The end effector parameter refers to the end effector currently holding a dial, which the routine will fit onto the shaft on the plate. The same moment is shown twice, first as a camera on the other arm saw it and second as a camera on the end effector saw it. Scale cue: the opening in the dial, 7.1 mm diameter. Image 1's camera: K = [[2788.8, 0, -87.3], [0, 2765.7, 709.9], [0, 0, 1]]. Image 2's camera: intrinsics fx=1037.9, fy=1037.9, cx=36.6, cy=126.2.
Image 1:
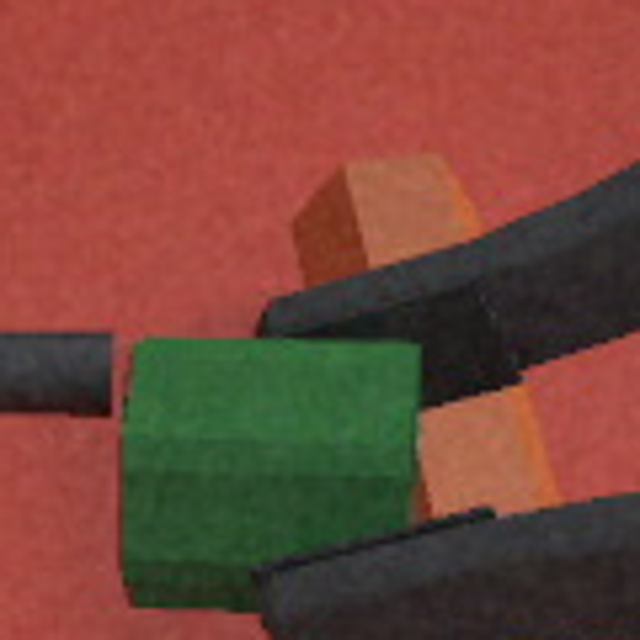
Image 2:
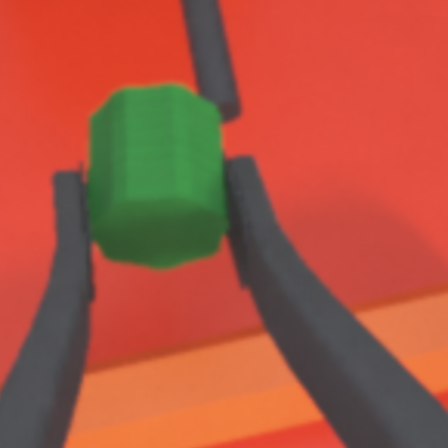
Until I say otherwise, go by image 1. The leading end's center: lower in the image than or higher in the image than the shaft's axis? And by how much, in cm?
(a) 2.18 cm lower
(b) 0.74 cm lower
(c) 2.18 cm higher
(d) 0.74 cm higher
b
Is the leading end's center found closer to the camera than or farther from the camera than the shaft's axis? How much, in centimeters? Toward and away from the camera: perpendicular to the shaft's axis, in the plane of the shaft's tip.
0.88 cm closer
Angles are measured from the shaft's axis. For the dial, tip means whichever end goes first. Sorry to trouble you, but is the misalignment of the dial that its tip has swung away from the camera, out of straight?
Yes
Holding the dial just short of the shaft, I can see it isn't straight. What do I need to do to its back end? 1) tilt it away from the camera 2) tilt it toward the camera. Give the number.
1
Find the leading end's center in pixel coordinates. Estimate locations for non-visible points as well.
(133, 470)
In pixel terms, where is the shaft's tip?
(112, 373)
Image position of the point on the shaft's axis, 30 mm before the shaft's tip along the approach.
(497, 376)
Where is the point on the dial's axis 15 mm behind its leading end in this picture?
(333, 476)
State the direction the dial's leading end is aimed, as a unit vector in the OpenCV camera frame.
[-0.98, -0.05, 0.19]
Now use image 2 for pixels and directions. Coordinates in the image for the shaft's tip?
(222, 113)
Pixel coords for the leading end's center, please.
(154, 122)
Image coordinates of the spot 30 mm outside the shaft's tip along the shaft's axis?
(256, 285)
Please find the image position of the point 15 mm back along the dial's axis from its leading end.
(156, 201)
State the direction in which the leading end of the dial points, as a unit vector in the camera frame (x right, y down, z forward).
[0.04, -0.80, 0.60]
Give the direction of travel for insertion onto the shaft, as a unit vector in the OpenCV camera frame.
[-0.07, -0.84, 0.53]
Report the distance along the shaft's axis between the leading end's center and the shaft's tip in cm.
0.15 cm
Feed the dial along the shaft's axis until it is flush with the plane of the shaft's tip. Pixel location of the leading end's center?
(152, 114)
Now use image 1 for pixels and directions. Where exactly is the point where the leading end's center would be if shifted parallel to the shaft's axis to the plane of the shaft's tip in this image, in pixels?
(112, 469)
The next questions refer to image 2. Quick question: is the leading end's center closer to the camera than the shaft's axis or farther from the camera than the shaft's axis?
closer
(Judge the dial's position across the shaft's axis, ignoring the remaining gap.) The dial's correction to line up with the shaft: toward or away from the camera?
Away
